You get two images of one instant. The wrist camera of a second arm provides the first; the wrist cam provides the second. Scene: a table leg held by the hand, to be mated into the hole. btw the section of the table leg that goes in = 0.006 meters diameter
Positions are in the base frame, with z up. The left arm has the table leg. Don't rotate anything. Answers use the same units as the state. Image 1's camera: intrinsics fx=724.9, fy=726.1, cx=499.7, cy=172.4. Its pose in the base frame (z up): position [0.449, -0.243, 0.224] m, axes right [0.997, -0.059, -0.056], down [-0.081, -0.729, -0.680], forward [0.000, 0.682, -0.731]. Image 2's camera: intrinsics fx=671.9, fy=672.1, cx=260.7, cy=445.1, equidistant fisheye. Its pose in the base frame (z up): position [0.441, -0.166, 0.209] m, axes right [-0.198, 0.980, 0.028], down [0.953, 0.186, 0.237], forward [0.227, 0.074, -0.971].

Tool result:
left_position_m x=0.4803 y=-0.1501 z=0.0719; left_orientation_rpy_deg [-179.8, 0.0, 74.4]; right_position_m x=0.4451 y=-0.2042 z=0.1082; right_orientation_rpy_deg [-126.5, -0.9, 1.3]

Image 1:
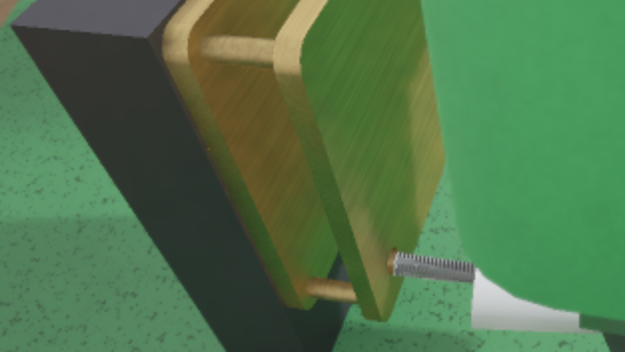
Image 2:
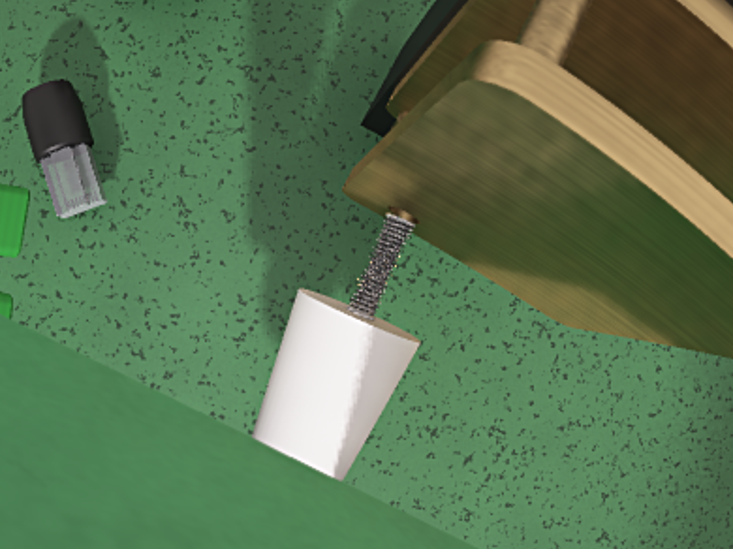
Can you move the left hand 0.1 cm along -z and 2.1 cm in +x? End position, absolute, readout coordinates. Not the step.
x=0.5013 y=-0.1501 z=0.0709
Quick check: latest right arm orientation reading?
[-126.5, -0.9, 1.3]
